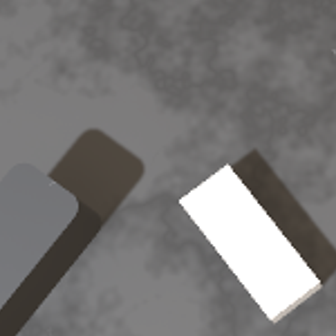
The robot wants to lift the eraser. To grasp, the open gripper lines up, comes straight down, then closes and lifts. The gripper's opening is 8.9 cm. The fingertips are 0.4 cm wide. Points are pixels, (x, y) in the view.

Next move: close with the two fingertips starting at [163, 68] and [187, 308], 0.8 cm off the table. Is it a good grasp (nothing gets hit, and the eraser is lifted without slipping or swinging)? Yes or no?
No
